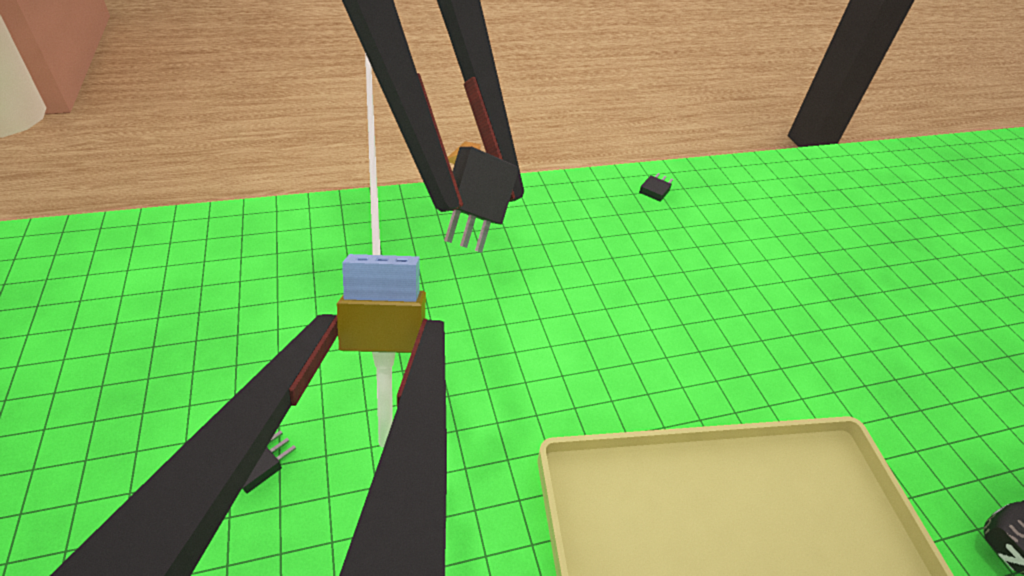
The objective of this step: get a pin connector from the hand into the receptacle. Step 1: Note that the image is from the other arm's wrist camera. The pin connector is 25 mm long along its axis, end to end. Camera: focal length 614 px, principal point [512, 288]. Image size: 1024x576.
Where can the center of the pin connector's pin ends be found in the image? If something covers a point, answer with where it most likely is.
[463, 247]
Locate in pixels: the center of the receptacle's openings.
[382, 259]
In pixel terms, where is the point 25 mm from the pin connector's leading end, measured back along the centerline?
[489, 158]
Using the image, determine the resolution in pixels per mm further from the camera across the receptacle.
1.0
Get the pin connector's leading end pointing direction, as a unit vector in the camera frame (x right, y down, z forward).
[-0.28, 0.96, 0.01]
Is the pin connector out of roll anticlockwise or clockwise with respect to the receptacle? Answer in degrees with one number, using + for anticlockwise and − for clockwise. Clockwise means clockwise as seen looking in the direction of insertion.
+32
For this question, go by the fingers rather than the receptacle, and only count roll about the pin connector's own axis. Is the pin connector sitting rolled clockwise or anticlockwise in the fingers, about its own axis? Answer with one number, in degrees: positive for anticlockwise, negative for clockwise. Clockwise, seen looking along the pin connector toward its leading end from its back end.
-15
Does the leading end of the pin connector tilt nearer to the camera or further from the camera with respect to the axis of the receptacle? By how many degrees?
Nearer, 15 degrees
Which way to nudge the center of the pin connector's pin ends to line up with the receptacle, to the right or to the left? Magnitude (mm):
Left, 21.4 mm
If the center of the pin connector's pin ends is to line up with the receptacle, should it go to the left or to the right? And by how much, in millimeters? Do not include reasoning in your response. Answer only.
Left, 21.4 mm
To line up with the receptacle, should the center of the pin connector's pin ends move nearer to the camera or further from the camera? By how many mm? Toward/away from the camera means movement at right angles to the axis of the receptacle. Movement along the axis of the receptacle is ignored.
Nearer, 4.9 mm
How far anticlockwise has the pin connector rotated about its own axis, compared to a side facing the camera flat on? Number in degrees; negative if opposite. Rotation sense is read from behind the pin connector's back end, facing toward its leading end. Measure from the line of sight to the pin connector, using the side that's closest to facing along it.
+32
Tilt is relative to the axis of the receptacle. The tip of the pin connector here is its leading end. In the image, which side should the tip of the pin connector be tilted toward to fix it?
Right
